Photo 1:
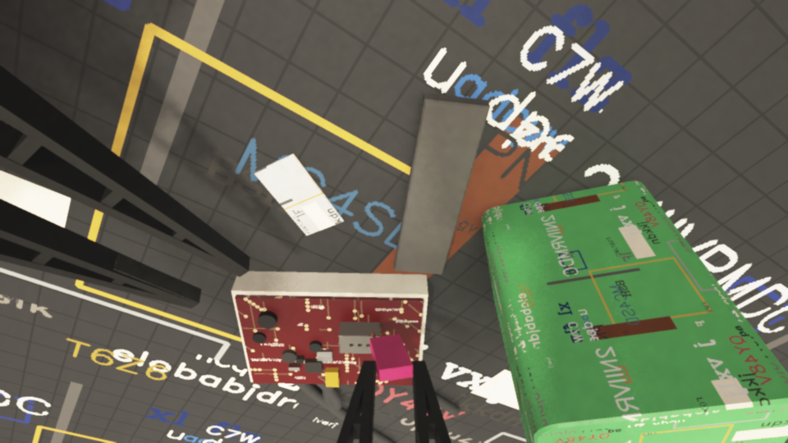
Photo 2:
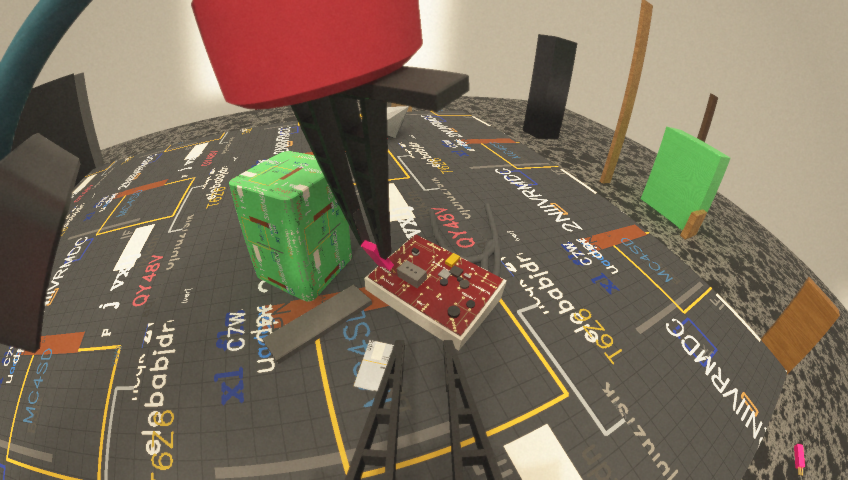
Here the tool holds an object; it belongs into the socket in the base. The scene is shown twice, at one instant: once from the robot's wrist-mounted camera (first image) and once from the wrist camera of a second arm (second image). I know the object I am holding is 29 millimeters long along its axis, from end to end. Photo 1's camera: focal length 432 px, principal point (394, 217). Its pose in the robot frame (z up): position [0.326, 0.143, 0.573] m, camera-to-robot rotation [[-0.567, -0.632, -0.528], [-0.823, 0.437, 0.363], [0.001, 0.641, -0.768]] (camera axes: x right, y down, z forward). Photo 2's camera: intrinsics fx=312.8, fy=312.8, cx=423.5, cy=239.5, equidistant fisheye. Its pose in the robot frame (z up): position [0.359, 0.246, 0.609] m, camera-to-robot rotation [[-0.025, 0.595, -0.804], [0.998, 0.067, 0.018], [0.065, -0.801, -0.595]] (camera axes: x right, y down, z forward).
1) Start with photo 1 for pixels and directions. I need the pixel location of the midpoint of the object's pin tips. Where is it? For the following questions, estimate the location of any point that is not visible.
(381, 332)
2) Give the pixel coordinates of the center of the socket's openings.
(359, 345)
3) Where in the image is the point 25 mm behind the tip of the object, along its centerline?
(394, 366)
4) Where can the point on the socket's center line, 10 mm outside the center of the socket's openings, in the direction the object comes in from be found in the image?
(358, 365)
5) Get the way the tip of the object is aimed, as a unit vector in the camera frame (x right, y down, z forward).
[-0.20, -0.22, 0.95]
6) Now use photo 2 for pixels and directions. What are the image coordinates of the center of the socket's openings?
(411, 269)
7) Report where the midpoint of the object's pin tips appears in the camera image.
(390, 271)
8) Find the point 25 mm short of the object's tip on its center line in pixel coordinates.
(372, 249)
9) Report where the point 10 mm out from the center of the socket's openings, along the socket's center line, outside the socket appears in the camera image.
(410, 259)
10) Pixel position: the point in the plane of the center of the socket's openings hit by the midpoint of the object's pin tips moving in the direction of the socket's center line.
(391, 273)
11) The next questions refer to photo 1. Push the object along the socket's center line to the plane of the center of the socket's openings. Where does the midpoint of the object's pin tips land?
(381, 327)
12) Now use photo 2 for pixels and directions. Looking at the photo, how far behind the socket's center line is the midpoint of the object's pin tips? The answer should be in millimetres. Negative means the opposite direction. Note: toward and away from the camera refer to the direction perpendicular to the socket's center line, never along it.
-1
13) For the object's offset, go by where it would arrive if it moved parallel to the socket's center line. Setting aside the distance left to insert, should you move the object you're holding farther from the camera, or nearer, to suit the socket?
Farther
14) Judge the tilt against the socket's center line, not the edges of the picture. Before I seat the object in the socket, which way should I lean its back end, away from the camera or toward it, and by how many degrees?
Away from the camera, by 5 degrees.
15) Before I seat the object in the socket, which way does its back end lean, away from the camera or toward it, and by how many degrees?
Toward the camera, by 5 degrees.
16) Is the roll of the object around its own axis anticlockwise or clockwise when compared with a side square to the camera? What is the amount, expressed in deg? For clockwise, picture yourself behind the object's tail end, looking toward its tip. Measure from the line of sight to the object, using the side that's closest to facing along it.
Anticlockwise, 19°
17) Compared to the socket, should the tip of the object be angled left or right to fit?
Left.
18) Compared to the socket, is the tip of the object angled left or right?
Right.
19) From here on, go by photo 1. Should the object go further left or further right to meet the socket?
left
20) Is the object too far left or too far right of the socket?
right
